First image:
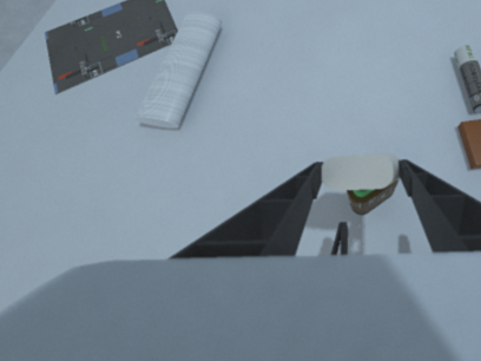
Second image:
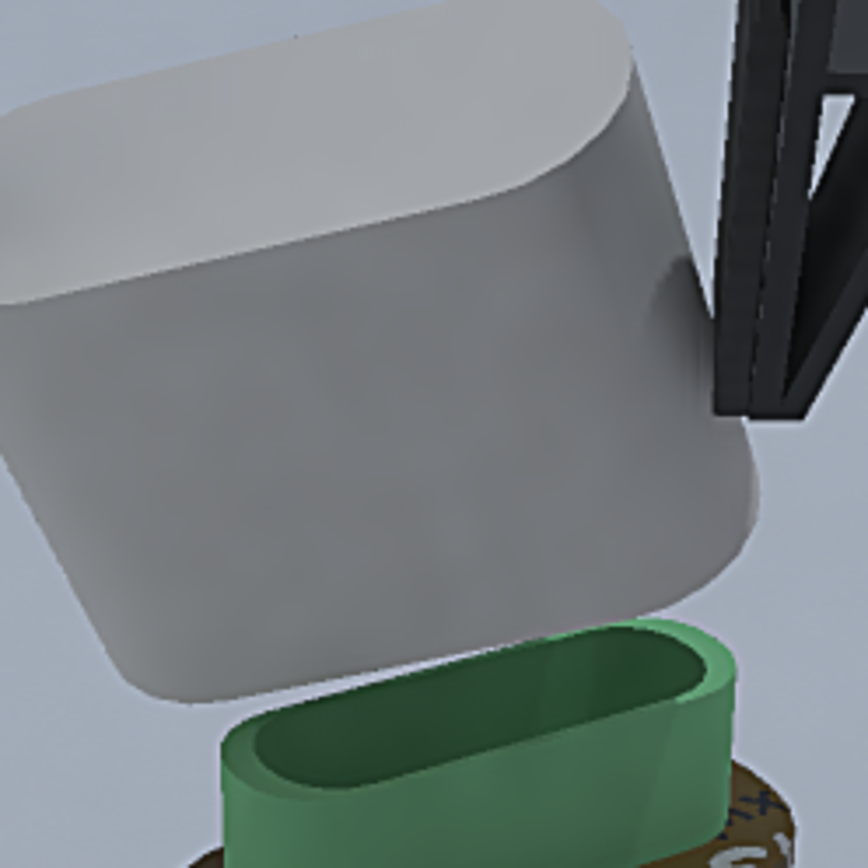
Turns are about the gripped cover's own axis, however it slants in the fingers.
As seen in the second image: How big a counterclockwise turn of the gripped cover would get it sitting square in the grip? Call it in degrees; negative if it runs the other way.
-3
